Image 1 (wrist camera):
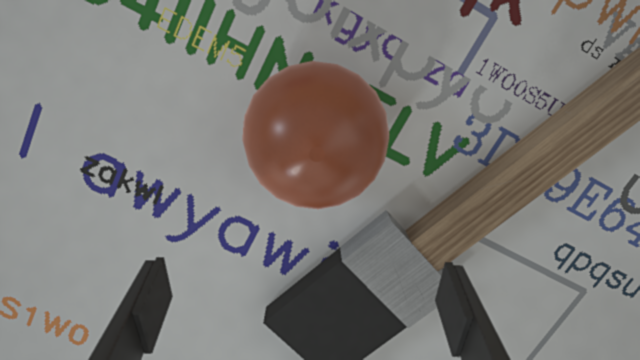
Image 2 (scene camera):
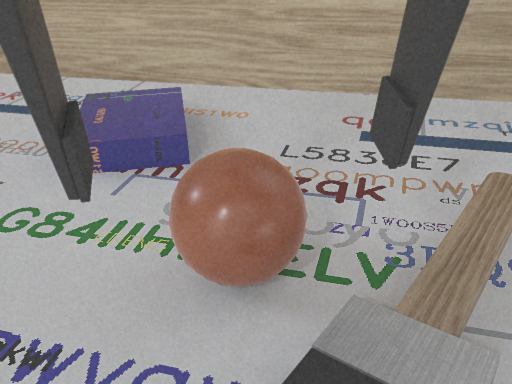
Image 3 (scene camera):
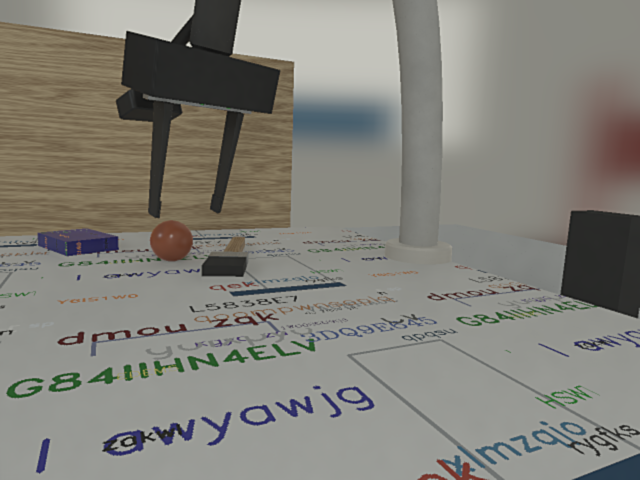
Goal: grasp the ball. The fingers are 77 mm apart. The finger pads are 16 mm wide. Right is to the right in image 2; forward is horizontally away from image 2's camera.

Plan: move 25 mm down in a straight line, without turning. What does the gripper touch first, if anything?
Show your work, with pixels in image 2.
Path of the gripper's tip: (241, 166) to (245, 244)
Height above the table: 61 mm to 36 mm
Nothing is in the way.
Answer: Nothing
